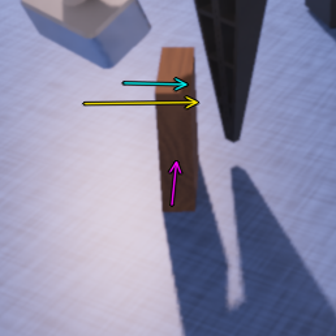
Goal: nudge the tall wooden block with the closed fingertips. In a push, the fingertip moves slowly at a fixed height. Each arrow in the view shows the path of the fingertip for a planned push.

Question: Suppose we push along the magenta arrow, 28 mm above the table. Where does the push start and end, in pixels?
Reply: From (171, 205) to (176, 162)

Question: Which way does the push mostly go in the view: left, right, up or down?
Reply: up

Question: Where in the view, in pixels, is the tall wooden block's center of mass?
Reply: (178, 128)

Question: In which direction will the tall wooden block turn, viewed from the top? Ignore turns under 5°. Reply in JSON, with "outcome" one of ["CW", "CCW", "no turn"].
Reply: {"outcome": "no turn"}
